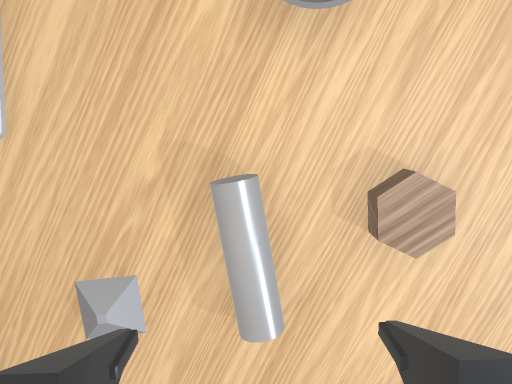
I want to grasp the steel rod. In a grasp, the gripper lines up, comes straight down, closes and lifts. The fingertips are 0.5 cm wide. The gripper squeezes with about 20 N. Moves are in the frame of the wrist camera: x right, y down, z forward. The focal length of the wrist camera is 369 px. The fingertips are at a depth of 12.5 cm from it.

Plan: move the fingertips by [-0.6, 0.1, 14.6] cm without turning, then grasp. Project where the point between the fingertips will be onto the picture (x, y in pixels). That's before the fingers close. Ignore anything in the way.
[248, 257]

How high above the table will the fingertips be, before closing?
1.5 cm

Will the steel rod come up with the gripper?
Yes

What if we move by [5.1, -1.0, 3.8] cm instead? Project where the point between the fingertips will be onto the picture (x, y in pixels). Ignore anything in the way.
[372, 276]

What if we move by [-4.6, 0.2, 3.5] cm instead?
[150, 304]
